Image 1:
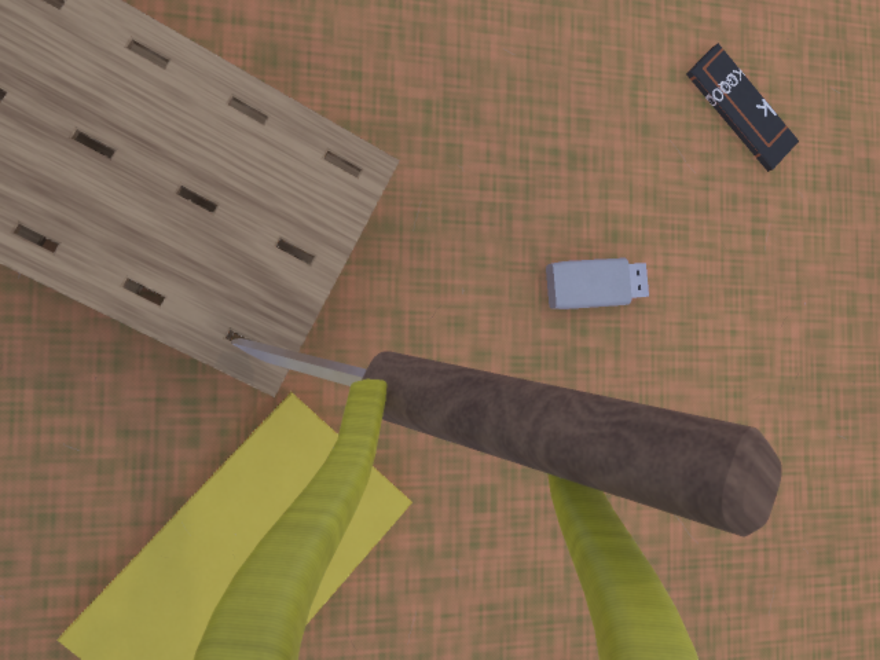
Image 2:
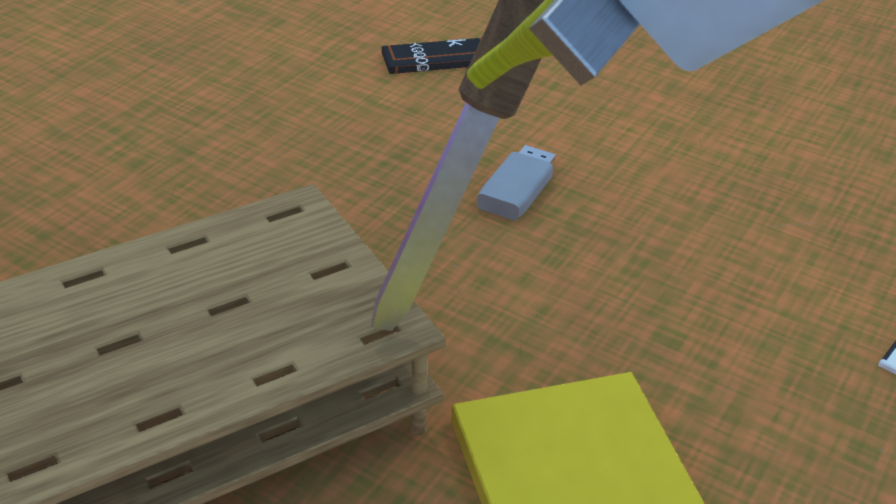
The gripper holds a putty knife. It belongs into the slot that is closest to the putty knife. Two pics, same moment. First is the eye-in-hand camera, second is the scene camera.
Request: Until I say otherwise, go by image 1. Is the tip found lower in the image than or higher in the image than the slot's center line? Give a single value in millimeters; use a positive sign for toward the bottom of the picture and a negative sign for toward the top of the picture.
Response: 1
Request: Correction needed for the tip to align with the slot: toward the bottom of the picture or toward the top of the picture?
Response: Up
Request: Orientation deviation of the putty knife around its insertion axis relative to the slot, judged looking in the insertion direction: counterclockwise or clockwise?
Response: clockwise
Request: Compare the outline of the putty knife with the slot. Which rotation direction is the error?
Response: Clockwise
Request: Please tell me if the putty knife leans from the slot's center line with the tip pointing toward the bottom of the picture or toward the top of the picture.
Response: Up
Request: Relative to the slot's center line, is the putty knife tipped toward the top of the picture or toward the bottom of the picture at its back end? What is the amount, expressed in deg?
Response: Down, 8°
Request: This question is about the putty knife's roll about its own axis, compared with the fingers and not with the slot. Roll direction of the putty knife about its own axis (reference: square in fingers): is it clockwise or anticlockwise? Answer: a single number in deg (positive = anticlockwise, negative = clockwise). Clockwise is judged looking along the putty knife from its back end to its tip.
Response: -30
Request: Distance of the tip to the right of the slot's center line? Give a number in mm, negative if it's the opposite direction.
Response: -1
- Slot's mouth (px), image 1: (245, 342)
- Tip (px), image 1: (240, 346)
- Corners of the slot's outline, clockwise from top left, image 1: (229, 329), (265, 347), (260, 356), (224, 338)
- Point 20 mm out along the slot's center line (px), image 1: (242, 340)
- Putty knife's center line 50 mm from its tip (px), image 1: (332, 371)
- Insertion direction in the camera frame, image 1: [-0.23, 0.05, 0.97]
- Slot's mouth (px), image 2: (380, 333)
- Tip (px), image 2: (381, 328)
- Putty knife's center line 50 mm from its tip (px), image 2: (452, 175)
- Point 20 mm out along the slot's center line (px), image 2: (380, 281)
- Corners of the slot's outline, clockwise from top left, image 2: (359, 336), (395, 322), (401, 329), (364, 343)
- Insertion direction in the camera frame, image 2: [-0.03, 0.78, 0.63]
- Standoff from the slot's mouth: 4 mm
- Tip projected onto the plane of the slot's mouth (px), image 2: (381, 337)
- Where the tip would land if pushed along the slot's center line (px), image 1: (240, 347)
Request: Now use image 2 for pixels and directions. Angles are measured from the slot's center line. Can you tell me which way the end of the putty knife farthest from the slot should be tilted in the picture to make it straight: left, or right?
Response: Left
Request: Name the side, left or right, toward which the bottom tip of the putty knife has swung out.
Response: left
